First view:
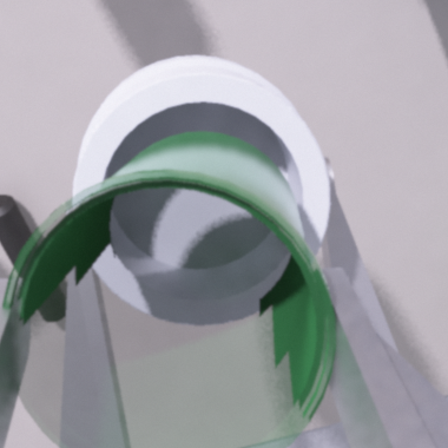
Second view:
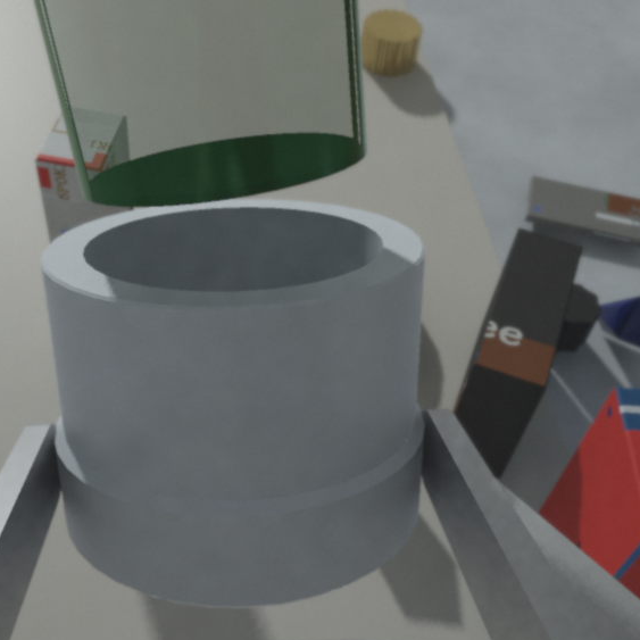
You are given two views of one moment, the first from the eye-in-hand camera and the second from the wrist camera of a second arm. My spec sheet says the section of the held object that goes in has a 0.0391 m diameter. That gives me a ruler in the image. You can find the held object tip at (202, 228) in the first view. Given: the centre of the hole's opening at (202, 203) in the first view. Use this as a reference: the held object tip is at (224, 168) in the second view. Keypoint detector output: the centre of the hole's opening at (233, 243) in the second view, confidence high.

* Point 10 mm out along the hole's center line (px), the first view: (204, 213)
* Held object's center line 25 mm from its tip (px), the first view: (191, 261)
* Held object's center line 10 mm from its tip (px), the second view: (212, 92)
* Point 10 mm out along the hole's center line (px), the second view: (231, 173)
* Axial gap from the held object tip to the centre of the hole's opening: 11.2 mm
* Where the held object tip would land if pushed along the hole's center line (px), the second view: (227, 248)
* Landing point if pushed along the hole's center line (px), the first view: (200, 216)
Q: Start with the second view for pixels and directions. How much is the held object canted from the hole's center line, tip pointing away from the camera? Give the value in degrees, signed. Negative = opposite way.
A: -1
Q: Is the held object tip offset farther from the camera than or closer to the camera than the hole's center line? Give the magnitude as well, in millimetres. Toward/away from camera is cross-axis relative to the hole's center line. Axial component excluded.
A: 2.6 mm closer
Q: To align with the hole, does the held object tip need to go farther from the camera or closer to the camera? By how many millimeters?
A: 2.6 mm farther
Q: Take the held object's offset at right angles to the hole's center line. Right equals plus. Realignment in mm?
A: 0.9 mm
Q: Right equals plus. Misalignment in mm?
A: -0.9 mm
